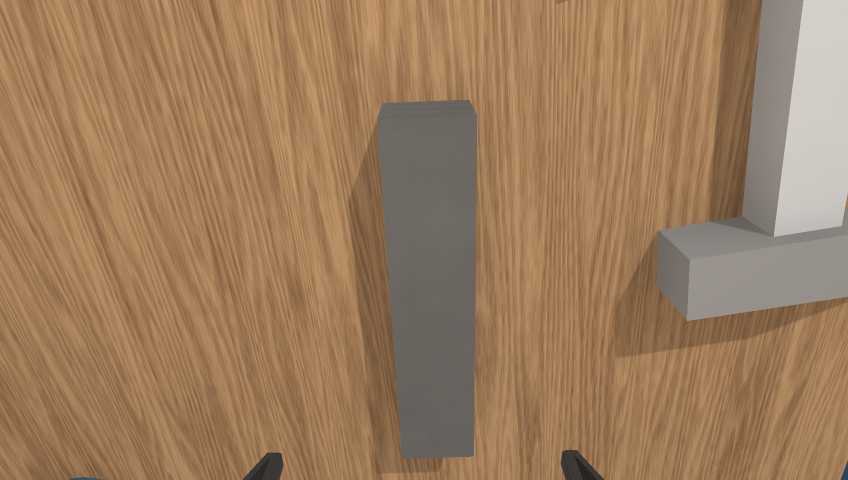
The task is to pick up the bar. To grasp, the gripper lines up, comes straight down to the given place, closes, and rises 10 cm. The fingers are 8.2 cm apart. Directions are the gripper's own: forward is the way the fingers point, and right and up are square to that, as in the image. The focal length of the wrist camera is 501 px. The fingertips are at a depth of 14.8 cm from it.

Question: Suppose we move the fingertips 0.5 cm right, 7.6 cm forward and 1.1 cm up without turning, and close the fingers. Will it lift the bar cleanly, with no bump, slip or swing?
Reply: Yes
